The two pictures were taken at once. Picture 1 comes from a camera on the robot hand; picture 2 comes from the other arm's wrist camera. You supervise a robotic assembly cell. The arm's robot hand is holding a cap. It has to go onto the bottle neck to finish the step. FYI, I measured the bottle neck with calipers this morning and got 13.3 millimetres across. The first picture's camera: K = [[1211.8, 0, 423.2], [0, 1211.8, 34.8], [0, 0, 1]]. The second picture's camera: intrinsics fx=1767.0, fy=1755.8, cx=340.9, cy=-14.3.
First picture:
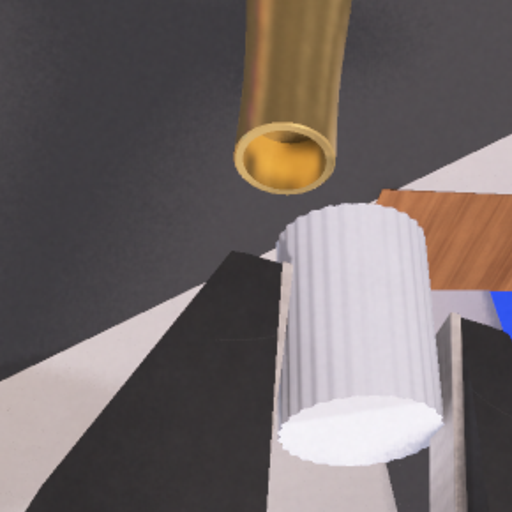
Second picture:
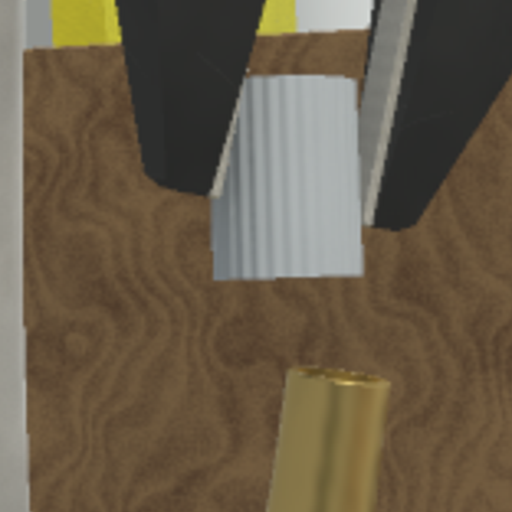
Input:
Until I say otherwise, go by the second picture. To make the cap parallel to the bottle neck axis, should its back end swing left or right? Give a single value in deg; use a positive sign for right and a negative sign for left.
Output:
10

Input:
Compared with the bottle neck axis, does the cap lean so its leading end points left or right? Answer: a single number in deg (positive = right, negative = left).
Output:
10

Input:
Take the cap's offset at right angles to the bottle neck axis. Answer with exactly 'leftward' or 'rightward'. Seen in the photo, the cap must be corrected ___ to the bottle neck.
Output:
rightward

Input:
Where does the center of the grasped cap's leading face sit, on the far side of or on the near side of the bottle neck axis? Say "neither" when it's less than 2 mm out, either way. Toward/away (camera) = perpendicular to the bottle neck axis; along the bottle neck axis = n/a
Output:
Near side

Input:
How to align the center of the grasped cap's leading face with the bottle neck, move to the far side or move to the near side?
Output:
Far side

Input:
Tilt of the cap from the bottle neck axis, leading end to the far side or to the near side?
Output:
Near side
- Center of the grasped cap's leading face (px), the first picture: (351, 244)
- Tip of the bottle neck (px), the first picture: (284, 160)
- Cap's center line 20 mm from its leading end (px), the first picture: (359, 394)
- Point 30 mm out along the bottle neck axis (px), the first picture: (267, 351)
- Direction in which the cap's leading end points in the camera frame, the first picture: [-0.09, -0.75, 0.66]
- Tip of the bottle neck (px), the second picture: (339, 375)
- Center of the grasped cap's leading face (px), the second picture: (288, 277)
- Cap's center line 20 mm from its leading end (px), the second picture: (283, 118)
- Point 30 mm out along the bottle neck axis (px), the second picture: (370, 141)
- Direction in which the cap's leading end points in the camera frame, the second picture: [0.04, 0.99, -0.16]
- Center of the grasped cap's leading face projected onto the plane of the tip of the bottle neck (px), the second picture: (275, 370)
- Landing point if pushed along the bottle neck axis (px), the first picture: (352, 178)

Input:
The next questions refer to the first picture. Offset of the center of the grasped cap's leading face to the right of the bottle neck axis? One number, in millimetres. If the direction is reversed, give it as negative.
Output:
9.1

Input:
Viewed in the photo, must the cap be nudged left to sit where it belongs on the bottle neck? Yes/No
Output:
Yes
